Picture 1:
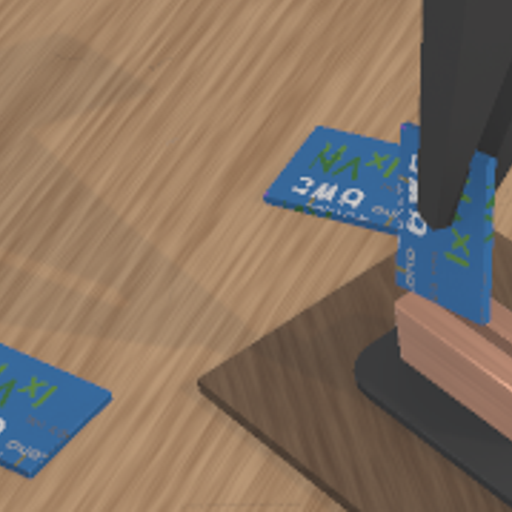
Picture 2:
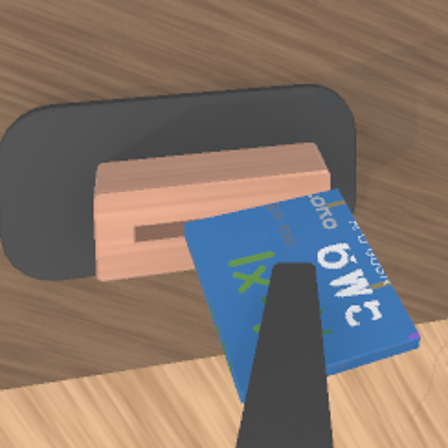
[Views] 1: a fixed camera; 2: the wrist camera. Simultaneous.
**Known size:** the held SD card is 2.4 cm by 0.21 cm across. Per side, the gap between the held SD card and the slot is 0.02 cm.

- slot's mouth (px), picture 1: (482, 328)
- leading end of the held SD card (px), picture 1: (442, 303)
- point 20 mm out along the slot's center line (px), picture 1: (472, 246)
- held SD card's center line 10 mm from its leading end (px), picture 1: (443, 253)
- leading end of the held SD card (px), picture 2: (262, 209)
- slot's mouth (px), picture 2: (217, 225)
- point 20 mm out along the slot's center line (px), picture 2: (228, 285)
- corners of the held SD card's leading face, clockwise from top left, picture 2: (183, 222), (337, 187), (336, 198), (183, 233)
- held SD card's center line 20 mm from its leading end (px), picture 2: (304, 302)
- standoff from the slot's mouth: 4.4 mm
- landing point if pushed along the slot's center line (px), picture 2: (259, 198)
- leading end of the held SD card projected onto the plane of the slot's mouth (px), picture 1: (444, 321)
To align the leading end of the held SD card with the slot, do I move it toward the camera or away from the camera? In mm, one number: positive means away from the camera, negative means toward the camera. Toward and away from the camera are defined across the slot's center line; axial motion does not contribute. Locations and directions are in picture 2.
2.3
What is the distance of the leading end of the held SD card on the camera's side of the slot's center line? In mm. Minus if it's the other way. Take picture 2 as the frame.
2.3
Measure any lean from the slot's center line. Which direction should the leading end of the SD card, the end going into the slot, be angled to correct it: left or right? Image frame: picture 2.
right
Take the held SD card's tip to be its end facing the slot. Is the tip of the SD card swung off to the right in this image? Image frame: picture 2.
No.
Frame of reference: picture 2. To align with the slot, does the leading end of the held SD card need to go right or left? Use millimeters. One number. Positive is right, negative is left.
-7.1
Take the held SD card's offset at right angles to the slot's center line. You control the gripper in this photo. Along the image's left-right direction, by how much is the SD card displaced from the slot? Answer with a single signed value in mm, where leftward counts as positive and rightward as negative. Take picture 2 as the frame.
-7.1 mm
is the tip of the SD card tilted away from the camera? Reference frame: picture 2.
no
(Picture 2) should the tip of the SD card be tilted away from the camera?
yes
